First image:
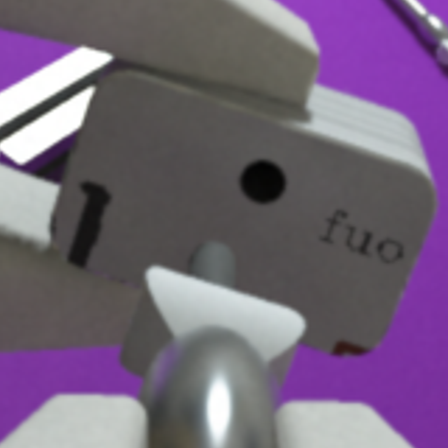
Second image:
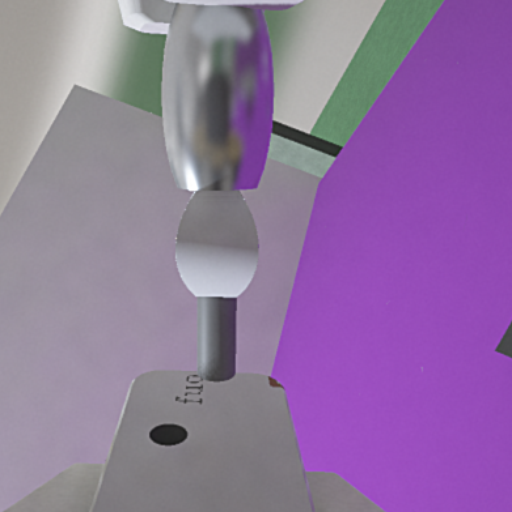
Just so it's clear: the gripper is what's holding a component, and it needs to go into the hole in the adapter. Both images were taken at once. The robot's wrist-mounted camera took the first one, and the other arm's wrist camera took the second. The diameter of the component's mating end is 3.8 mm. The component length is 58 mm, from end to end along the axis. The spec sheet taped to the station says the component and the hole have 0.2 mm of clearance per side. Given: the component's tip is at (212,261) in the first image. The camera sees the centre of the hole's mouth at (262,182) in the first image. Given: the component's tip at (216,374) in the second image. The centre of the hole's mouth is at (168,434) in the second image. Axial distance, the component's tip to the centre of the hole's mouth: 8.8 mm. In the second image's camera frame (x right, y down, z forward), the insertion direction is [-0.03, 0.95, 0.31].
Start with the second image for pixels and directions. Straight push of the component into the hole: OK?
Not yet. Swing the component's rear end 3° nearer to the camera, pivoting on its leading end. Move the component 4.8 mm to the left and 2.7 mm further from the camera. Then guide it straight in.
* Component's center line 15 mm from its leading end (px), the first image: (210,351)
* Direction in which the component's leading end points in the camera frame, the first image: [0.04, -0.22, 0.98]
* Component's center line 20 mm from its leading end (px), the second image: (217,164)
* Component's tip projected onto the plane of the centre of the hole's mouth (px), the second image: (213,449)
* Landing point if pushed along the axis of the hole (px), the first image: (219,220)
